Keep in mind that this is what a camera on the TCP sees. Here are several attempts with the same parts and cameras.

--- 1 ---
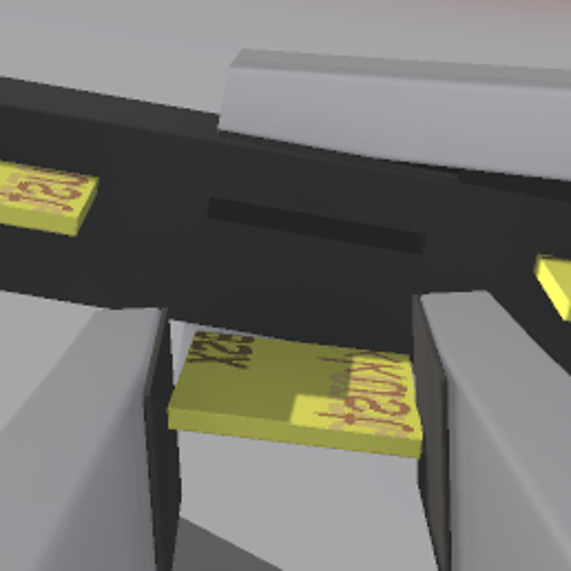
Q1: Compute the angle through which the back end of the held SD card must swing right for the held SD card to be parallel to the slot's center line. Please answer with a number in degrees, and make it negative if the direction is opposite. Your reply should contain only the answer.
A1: 2.4

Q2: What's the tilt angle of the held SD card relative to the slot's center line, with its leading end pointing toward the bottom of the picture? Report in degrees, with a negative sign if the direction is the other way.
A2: 3.0

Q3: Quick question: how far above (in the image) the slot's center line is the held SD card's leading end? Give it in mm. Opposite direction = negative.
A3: -14.2

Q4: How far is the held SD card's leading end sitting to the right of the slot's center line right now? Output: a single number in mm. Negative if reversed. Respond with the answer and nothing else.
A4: -1.6

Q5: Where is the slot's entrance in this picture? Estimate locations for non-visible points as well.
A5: (317, 226)

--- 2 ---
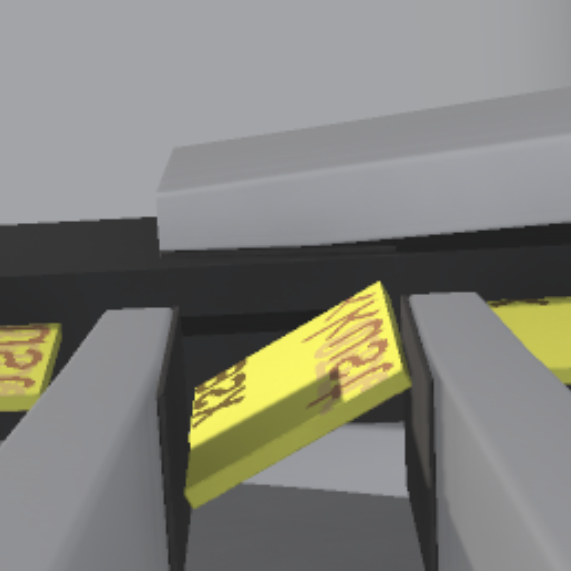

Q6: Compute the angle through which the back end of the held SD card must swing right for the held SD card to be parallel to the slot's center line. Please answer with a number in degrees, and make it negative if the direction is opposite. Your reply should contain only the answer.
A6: 0.2

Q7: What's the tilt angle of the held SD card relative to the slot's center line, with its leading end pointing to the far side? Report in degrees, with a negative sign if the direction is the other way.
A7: 5.7

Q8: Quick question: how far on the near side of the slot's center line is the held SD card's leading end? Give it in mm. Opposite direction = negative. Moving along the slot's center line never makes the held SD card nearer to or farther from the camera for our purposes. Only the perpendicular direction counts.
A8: -0.4

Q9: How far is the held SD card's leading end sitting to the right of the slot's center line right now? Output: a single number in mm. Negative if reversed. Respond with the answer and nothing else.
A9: 2.0

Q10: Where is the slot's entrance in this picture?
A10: (273, 321)
